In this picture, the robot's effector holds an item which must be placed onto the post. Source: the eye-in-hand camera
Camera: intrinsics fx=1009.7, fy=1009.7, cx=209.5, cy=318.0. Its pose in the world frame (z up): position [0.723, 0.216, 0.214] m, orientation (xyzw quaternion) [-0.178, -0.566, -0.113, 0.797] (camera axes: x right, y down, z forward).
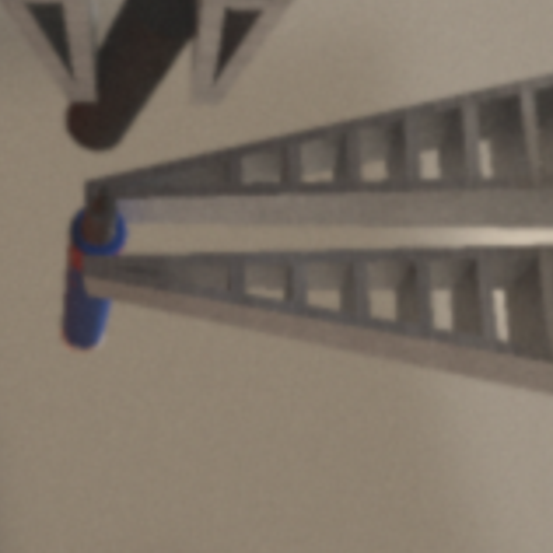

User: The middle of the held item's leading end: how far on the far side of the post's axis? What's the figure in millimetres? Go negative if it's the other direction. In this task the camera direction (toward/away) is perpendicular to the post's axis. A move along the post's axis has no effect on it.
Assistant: 7
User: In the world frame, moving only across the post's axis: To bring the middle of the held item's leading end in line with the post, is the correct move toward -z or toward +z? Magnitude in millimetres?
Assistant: 1 mm +z
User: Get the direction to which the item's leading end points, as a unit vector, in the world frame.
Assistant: [-0.80, 0.59, -0.12]
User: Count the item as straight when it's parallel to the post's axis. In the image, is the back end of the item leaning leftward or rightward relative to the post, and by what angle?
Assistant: Rightward, 12°
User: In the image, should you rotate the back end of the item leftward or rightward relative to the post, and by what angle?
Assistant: Leftward, 12°
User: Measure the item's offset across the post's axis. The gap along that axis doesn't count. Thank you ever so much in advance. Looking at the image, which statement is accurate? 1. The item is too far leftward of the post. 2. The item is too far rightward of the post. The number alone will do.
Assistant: 1
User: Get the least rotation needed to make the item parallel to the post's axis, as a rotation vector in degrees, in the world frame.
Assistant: [7, 9, -2]
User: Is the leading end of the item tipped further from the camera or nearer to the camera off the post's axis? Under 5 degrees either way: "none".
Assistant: none
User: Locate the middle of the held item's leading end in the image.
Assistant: (94, 123)
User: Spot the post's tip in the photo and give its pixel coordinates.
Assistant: (104, 190)
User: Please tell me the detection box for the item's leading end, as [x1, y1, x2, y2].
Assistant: [63, 94, 124, 153]
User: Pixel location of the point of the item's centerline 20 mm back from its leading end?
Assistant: (130, 64)
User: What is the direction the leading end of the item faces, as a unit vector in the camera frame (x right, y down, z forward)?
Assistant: [-0.36, 0.26, 0.90]
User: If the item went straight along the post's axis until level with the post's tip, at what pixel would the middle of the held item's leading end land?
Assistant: (91, 148)
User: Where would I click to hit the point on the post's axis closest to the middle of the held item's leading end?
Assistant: (108, 167)
